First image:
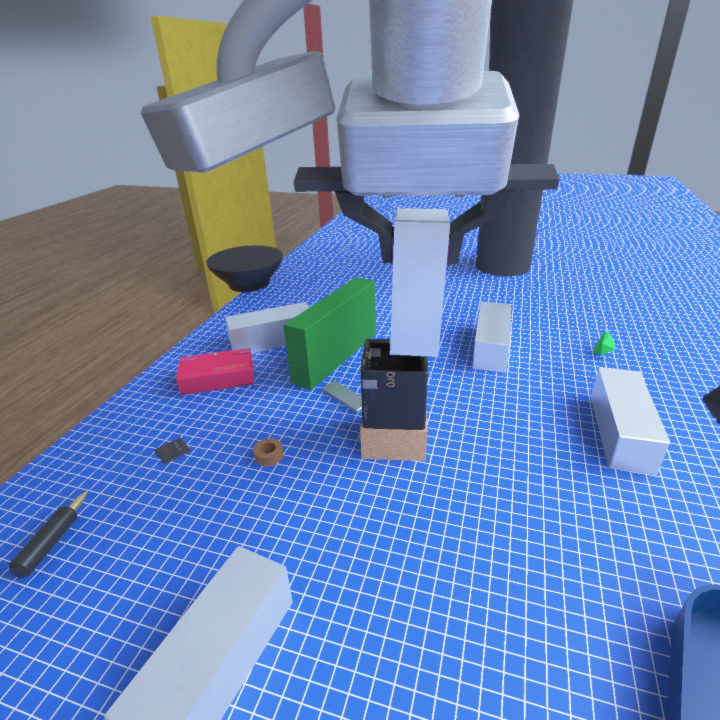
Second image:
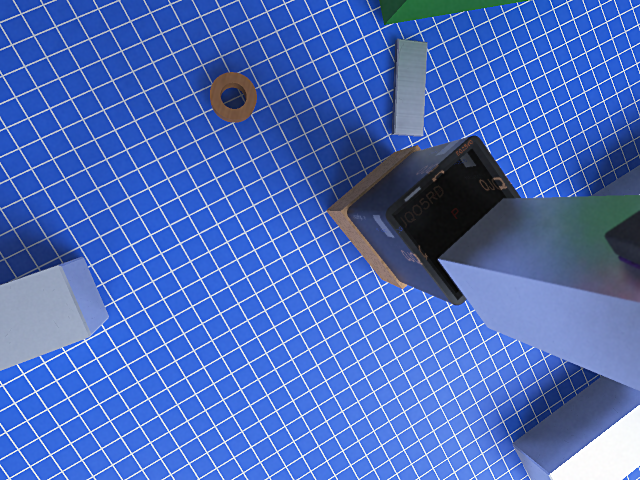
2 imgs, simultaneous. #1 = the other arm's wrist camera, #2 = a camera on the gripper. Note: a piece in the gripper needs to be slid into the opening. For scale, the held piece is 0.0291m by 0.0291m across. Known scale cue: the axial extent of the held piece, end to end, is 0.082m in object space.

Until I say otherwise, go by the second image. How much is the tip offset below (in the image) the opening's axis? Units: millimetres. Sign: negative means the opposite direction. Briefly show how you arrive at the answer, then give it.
Tip at (493, 263), opening at (466, 221)
Gap along the axis ≈ 10.5 mm
Pushed straight in, it lands at (475, 259)
Its miss has a component of 36.2 px down in the image
Scale that way ≈ 2.96 px/mm
Offset = 36.2 / 2.96 = 12.2 mm
=> 12.2
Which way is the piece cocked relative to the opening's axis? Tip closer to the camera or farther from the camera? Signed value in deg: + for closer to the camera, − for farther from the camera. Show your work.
Tip at (493, 263)
30 mm back along its center line: (569, 277)
If it were straight, that would be at (564, 278)
The difference has a component of 4.9 px farther from the camera
At about 3.37 px/mm, that's 4.9 / 3.37 = 1.5 mm
Its back end leans asin(1.5 / 30) = 3° that way, so its tip points closer to the camera
=> 3
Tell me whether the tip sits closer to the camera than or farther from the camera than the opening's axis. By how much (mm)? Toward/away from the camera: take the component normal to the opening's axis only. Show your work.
The second image: tip at (493, 263), opening at (466, 221)
The first image: tip at (414, 345), opening at (394, 354)
Let g be the gap along the axis, d the offset away from the second image's camera, and s the offset downward in the second image
s ≈ 12.2 mm
In the second image it looks 9.4 mm out along the axis: 0.51 g + 0.86 d - 0.07 s = 9.4
In the first image it looks 6.0 mm out along the axis: 0.85 g + 0.34 d - 0.4 s = 6.0
Solving: g = 10.5 mm, d = 5.7 mm
=> Farther, 5.7 mm
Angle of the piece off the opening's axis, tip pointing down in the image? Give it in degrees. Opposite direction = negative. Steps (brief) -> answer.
Tip at (493, 263)
30 mm back along its center line: (569, 277)
If it were straight, that would be at (564, 278)
The difference has a component of 1.3 px up in the image
At about 3.97 px/mm, that's 1.3 / 3.97 = 0.3 mm
Its back end leans asin(0.3 / 30) = 1° that way, so its tip points down in the image
=> 1
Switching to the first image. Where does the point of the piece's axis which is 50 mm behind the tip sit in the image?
(418, 269)
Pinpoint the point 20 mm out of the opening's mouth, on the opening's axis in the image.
(394, 327)
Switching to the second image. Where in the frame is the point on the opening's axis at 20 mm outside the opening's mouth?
(503, 224)
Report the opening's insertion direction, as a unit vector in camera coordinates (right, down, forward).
[-0.22, -0.08, 0.97]
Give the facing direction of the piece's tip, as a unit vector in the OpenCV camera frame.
[-0.26, -0.07, 0.96]
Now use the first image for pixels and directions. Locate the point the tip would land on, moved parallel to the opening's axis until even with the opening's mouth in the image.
(413, 359)
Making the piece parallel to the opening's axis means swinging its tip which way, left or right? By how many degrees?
Right, 2 degrees
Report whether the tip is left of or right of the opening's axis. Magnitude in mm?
Right, 12.3 mm
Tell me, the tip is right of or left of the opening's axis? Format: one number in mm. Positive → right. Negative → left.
12.3
